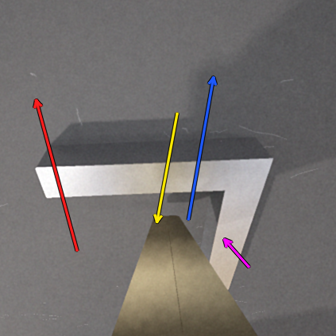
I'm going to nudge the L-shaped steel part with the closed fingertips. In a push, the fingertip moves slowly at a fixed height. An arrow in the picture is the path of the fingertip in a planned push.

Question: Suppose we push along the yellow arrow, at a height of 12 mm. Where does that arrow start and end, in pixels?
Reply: From (177, 113) to (156, 221)

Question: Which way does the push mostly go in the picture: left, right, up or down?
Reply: down

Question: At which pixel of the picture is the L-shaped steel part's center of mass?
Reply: (190, 204)

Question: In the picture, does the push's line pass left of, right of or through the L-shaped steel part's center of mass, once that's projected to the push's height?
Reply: Left of it

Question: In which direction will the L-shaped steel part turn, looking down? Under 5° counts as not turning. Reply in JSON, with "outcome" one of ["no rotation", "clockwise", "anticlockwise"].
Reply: {"outcome": "anticlockwise"}
